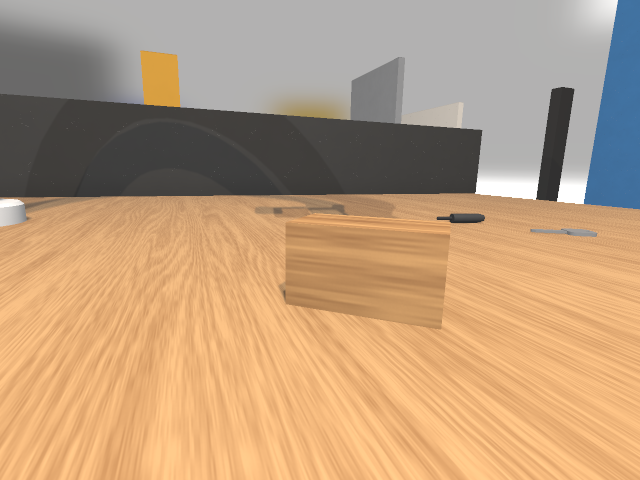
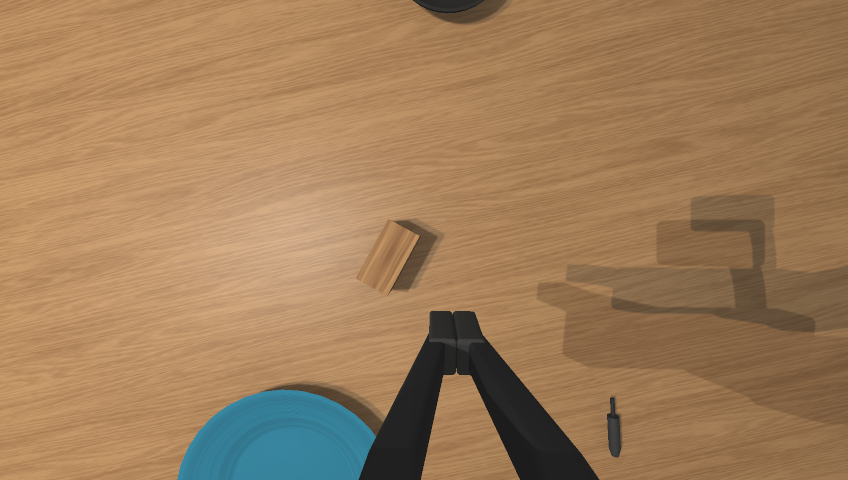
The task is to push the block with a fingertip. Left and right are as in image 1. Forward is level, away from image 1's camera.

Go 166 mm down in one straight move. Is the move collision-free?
Yes
